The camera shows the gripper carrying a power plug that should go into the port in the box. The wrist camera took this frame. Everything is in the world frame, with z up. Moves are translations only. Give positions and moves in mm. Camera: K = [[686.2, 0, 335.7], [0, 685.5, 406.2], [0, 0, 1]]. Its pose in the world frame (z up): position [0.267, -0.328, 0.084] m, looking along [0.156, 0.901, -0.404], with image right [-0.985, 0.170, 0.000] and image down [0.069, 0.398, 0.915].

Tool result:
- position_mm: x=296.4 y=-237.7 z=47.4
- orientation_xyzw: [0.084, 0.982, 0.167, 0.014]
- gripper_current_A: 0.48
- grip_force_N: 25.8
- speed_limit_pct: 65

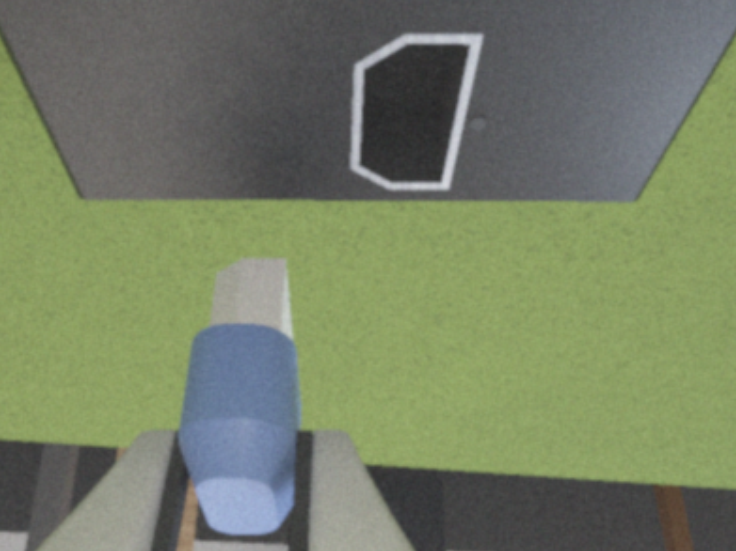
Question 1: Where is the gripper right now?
x=296.4 y=-237.7 z=47.4
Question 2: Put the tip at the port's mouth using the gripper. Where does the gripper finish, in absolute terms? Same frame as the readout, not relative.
x=268.9 y=-267.8 z=43.2
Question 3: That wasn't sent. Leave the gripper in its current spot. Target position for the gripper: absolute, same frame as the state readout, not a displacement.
x=296.4 y=-237.7 z=47.4
